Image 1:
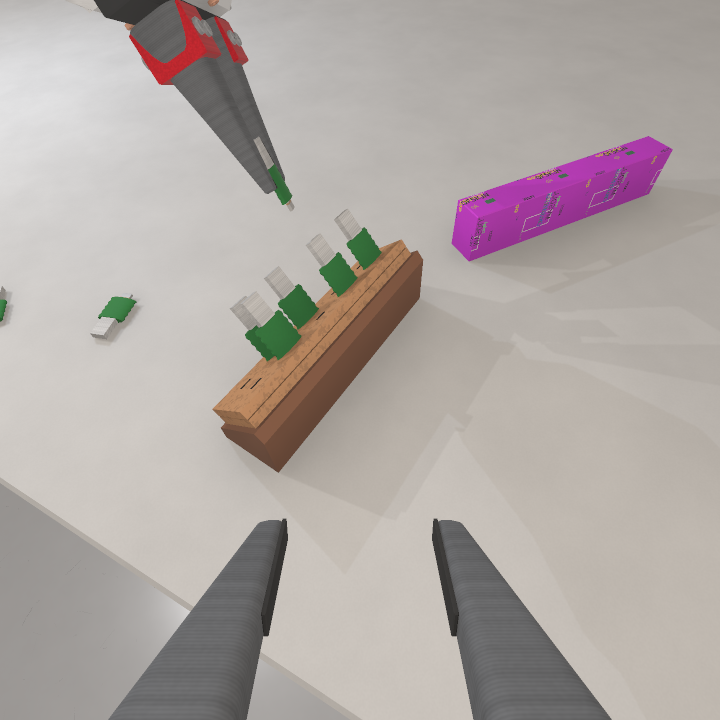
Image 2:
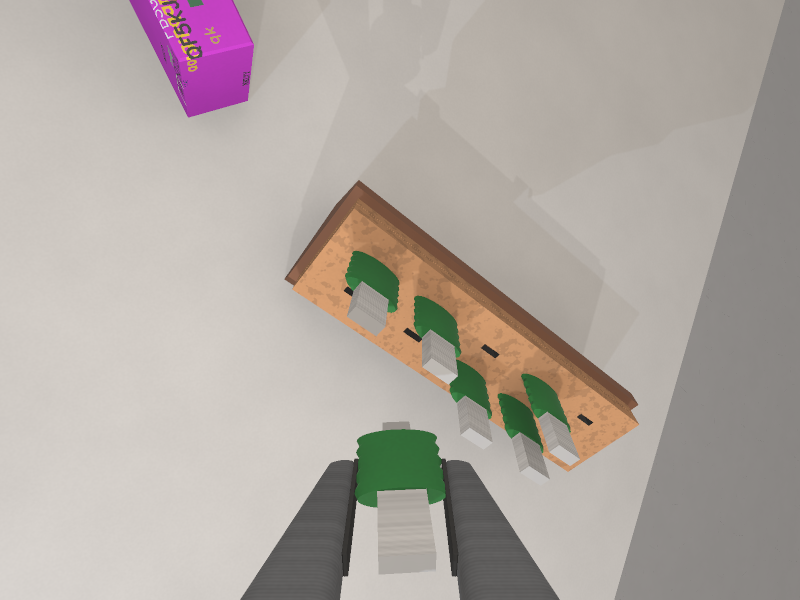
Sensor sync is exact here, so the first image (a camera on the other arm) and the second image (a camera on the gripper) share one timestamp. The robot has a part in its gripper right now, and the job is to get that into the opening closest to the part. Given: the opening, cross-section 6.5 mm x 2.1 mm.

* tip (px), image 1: (292,209)
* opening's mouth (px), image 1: (335,291)
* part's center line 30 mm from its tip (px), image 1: (258,148)
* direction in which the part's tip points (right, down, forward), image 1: [0.43, 0.74, 0.51]
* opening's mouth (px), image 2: (413,335)
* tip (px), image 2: (395,424)
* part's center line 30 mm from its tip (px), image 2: (405,541)
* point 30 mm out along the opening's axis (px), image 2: (411,400)
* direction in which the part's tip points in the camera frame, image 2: [-0.06, -0.35, 0.94]
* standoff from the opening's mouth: 44.7 mm
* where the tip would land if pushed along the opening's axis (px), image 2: (402,318)
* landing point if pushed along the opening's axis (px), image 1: (345,282)

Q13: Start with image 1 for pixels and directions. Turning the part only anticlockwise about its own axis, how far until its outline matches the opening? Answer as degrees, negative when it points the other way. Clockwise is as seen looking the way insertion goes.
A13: -39

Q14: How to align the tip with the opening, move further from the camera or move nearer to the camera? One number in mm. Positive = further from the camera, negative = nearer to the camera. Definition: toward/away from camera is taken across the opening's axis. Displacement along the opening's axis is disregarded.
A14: -1.5

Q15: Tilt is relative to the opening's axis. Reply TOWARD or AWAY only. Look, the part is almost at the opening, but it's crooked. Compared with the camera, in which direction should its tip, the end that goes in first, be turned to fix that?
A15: TOWARD

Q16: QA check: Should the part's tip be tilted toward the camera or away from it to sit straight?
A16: The tip should be tilted 8° toward the camera.

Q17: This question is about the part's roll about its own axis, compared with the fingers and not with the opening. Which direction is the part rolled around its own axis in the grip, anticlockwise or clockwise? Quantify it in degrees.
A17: 0°

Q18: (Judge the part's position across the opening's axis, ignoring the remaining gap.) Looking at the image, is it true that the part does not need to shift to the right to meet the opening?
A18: Yes

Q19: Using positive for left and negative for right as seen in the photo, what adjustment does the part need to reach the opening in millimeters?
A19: +6.9 mm

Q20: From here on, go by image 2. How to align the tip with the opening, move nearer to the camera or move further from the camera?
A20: further
